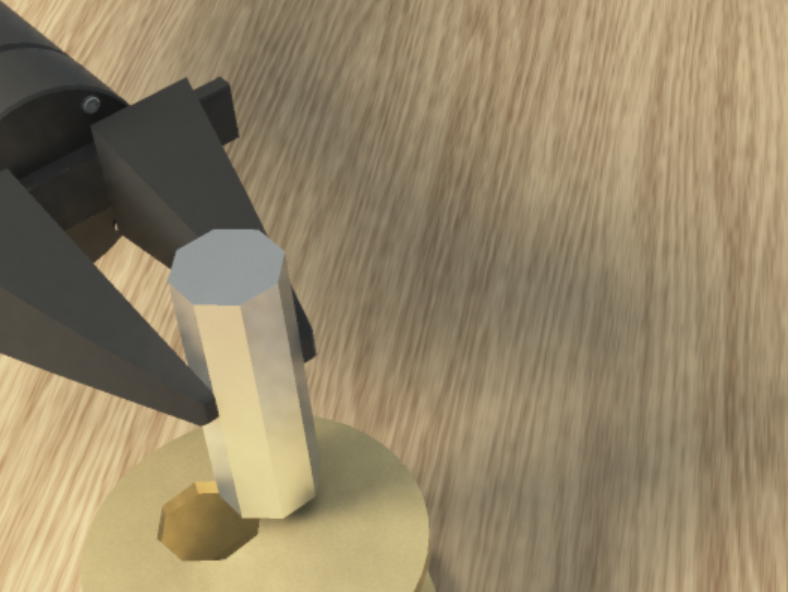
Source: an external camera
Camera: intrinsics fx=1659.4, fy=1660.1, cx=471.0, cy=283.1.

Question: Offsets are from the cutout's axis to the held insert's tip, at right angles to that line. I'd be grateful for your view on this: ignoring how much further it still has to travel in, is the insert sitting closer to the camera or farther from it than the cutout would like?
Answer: farther

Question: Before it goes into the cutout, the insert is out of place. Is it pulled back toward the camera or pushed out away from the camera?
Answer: Pushed out

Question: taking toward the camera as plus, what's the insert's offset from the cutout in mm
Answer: -5.9 mm

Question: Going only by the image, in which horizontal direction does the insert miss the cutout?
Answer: Rightward

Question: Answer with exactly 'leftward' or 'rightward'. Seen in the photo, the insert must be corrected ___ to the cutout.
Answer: leftward
